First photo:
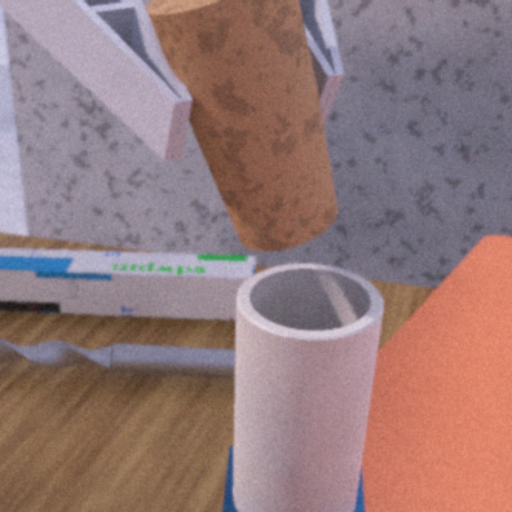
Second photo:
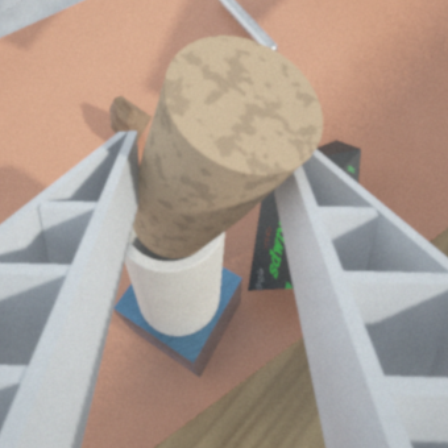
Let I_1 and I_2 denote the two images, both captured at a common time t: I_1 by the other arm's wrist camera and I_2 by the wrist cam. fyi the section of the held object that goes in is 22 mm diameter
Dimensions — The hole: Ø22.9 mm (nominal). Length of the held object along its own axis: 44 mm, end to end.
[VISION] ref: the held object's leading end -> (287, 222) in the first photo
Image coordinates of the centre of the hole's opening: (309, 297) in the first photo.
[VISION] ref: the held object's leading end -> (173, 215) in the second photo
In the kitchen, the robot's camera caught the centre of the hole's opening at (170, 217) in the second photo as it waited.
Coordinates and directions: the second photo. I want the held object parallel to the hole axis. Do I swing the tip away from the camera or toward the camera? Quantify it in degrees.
Toward, 9 degrees

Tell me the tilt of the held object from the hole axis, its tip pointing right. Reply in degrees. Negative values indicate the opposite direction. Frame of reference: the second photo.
-15

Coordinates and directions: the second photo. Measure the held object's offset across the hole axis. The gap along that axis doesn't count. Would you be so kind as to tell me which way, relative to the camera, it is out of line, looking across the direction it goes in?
Toward the camera

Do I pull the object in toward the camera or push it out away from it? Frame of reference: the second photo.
Push it out away from the camera, 7 mm.

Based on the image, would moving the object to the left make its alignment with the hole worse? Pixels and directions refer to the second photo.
No
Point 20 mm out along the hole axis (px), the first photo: (317, 200)
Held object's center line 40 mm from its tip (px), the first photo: (224, 7)
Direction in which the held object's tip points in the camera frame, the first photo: [0.33, 0.75, 0.57]
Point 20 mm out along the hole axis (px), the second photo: (165, 172)
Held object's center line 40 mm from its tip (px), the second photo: (236, 114)
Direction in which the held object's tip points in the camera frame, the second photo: [-0.27, 0.52, 0.81]
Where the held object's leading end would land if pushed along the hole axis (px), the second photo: (176, 242)
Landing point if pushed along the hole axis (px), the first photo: (284, 284)
